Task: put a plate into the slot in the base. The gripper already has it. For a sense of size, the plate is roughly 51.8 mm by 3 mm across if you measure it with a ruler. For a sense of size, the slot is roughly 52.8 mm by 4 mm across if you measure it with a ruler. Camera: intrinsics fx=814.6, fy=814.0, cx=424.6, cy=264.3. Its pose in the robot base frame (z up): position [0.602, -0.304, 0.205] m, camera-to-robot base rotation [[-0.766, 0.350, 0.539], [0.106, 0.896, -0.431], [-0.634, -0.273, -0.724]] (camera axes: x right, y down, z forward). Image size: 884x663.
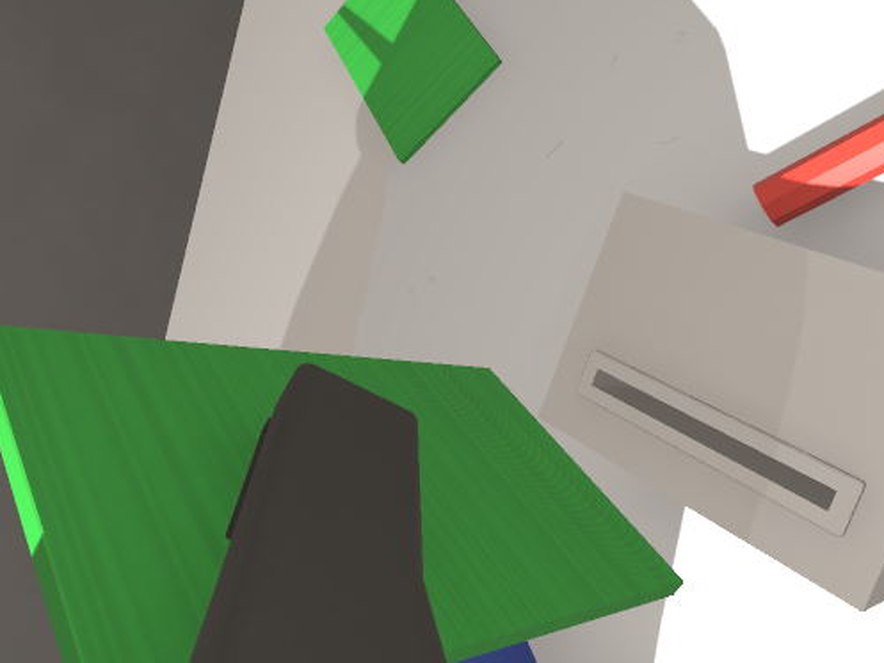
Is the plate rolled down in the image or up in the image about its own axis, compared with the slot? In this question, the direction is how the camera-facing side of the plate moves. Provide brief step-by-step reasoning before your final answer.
Across its tip, its midline runs from (486, 373) to (679, 588)
Matched to the slot, that would run from (470, 404) to (701, 551)
So it's rolled about 16° down in the image
=> down
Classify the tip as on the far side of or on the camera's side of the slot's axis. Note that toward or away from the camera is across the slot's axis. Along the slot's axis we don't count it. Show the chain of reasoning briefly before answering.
Tip at (571, 469), slot at (700, 432)
Gap along the axis ≈ 32.4 mm
Pushed straight in, it lands at (660, 463)
Its miss has a component of 43.1 px away from the camera
Scale that way ≈ 4.64 px/mm
Offset = 43.1 / 4.64 = 9.3 mm
=> far side
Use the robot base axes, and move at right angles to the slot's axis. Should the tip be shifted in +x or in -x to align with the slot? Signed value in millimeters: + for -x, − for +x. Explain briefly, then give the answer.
Move down in the image ≈ -5.9 mm, along [0.19, 0.97, -0.12]
Move away from the camera ≈ -9.3 mm, along [0.98, -0.20, -0.07]
x: -5.9 × 0.19 + -9.3 × 0.98 = -10.2 mm
=> 10.2
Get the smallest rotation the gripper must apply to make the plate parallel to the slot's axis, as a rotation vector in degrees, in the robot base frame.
[0, 0, 0]
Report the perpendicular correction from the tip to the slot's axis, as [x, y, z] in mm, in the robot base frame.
[-10.2, -3.9, 1.3]
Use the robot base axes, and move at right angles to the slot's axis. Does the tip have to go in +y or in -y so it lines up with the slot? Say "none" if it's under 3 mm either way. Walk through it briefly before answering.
Move down in the image ≈ -5.9 mm, along [0.19, 0.97, -0.12]
Move away from the camera ≈ -9.3 mm, along [0.98, -0.20, -0.07]
y: -5.9 × 0.97 + -9.3 × -0.2 = -3.9 mm
=> -y
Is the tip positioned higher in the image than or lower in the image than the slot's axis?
lower
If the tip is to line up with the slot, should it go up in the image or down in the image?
up
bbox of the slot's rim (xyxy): [591, 368, 837, 511]
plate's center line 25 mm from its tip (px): (481, 474)
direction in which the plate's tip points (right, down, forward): [0.69, 0.15, 0.71]
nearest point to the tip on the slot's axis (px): (615, 432)
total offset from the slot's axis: 11.0 mm
